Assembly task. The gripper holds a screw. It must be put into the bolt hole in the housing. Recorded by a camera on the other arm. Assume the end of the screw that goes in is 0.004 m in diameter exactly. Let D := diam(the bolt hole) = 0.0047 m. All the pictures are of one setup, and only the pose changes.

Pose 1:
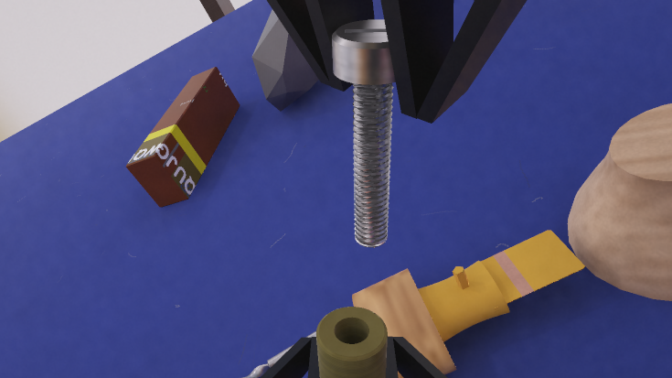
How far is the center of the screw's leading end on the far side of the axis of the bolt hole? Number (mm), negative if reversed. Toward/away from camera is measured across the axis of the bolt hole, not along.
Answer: 3

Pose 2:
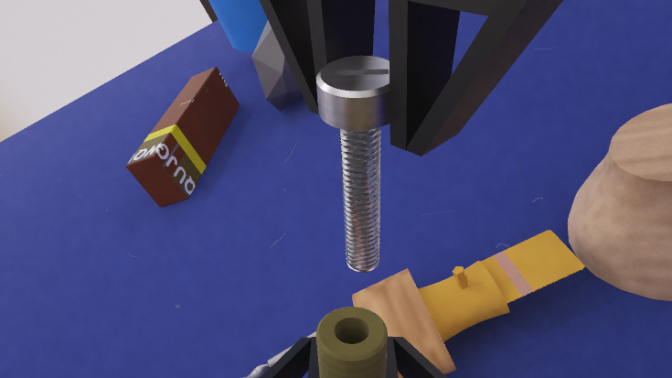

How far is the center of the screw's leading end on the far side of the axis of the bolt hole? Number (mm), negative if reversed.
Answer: 1

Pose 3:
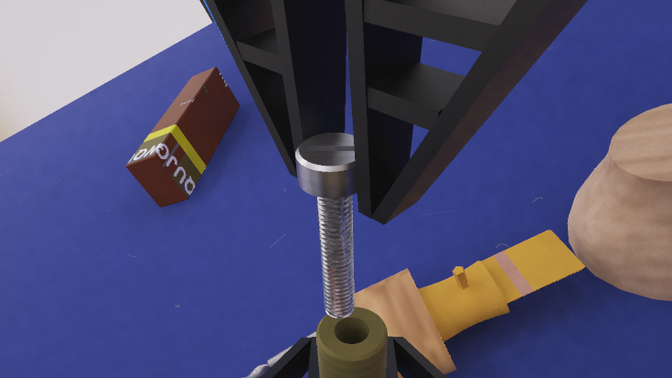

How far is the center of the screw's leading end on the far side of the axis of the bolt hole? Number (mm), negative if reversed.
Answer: 1

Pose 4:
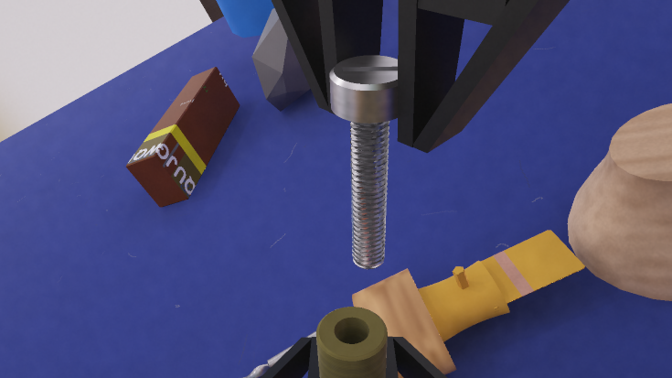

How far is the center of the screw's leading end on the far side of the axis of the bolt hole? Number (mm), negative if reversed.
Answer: 2

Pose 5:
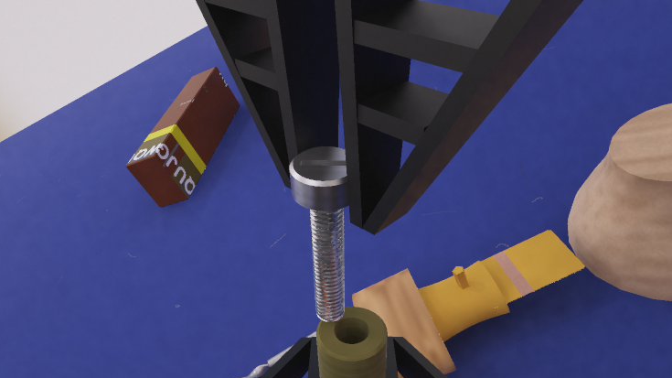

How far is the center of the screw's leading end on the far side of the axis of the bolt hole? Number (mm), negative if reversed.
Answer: 3

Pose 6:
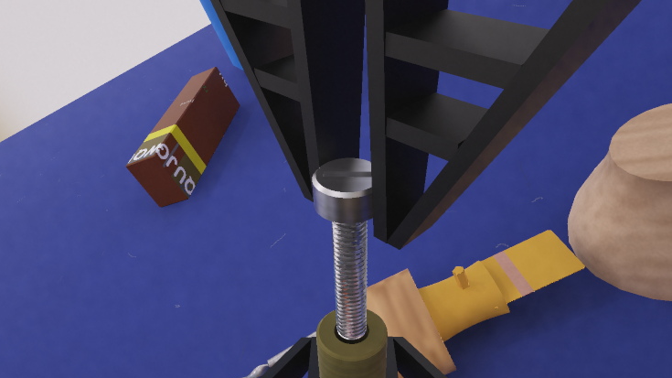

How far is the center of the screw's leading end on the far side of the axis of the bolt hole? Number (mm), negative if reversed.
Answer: 0

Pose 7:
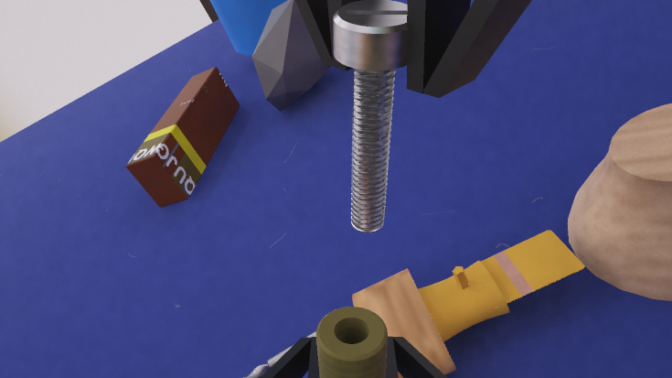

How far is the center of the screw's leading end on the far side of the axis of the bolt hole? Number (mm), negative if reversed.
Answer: 3

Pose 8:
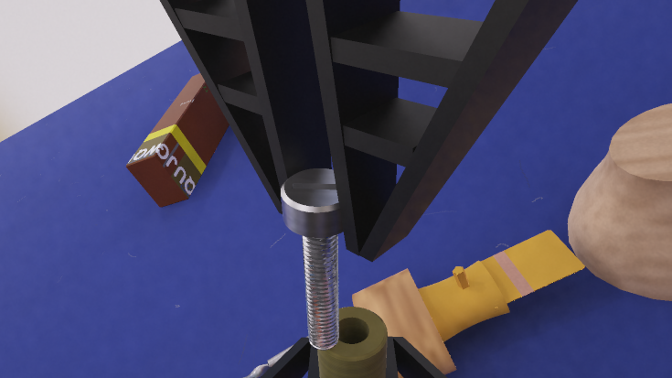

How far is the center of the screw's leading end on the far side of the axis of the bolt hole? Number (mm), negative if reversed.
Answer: -1
